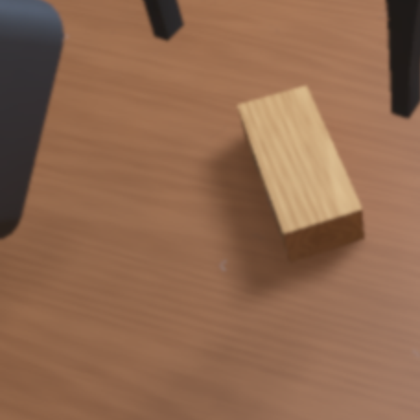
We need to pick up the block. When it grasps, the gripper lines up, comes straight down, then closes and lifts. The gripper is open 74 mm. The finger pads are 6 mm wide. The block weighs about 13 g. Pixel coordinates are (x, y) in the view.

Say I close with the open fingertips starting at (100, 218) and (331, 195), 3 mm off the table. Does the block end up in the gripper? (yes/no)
no
